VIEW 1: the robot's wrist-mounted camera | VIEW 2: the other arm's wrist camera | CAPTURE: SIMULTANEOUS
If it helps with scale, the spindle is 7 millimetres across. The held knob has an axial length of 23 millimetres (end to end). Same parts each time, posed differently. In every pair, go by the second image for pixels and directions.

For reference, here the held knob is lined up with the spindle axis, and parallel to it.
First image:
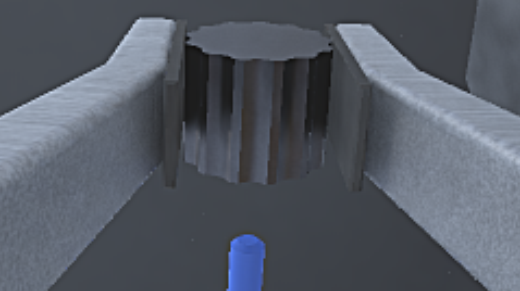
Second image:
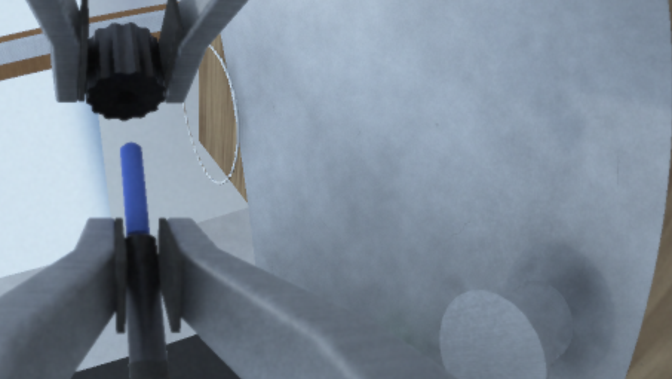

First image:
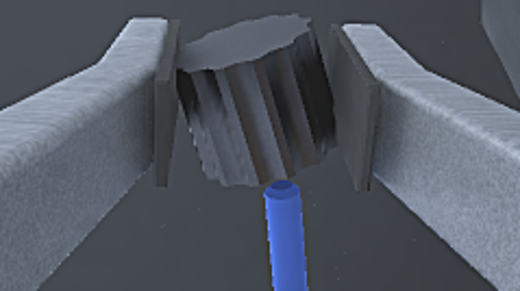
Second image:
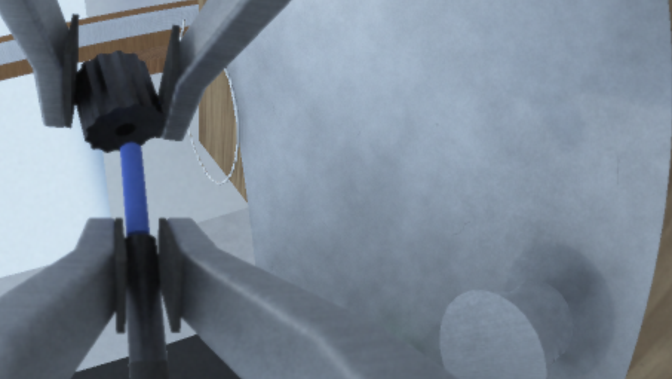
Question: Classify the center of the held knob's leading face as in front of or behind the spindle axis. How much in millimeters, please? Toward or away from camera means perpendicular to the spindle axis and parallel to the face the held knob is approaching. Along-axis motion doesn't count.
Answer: Behind, 1.2 mm
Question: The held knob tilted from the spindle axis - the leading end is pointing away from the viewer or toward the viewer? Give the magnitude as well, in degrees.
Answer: Away, 2 deg
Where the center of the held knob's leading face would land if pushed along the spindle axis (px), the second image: [126, 148]
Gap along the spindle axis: 7.1 mm

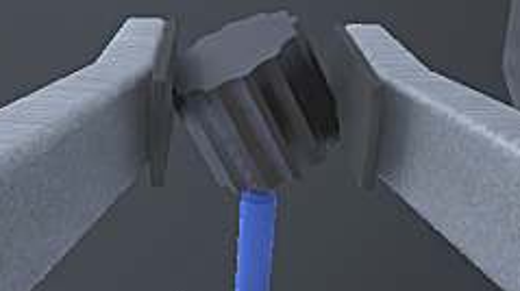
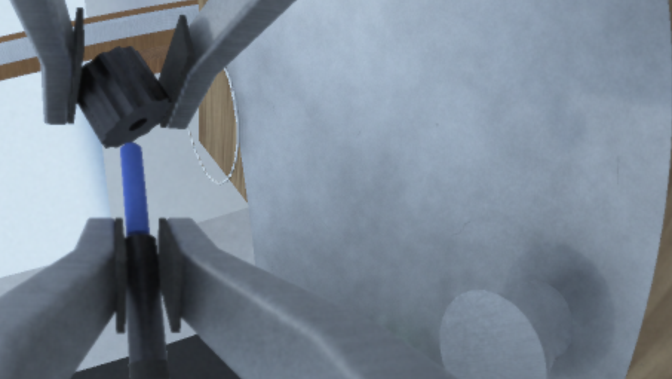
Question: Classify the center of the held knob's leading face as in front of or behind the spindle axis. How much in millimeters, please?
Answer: Behind, 1.7 mm
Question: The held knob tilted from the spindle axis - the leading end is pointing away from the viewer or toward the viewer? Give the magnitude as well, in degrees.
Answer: Away, 13 deg
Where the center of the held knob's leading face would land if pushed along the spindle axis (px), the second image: [140, 147]
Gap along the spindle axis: 9.1 mm

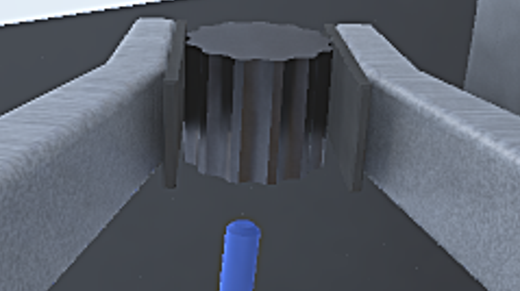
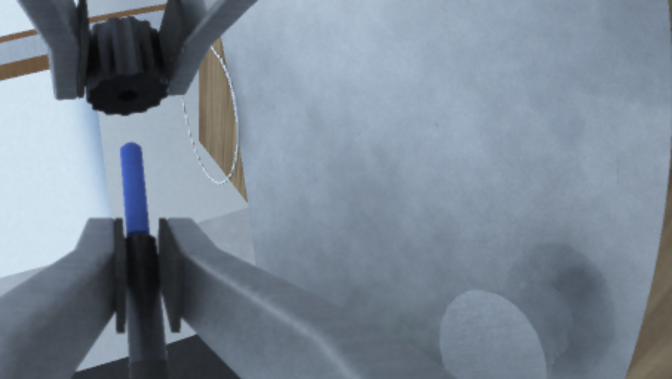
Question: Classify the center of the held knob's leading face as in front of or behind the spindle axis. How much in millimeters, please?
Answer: In front, 4.5 mm
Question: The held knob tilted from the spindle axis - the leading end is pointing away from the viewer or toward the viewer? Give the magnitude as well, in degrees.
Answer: Away, 7 deg
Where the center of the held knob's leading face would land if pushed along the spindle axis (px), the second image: [131, 138]
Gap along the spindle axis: 16.8 mm

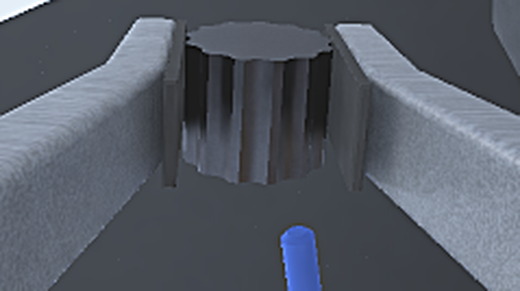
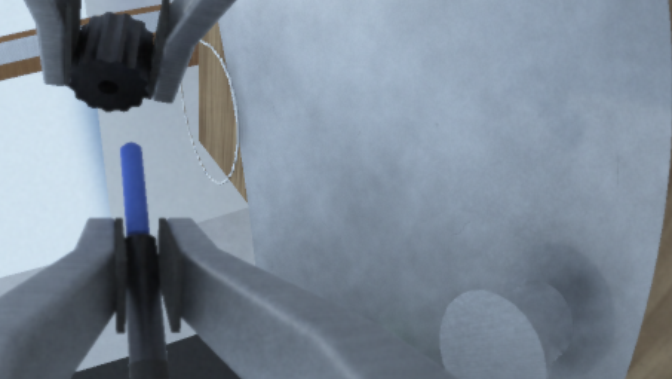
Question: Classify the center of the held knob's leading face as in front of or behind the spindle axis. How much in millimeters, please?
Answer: In front, 4.4 mm
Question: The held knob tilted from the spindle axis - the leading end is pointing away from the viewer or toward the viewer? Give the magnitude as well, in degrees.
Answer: Toward, 2 deg
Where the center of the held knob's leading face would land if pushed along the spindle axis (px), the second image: [111, 139]
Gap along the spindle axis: 21.1 mm
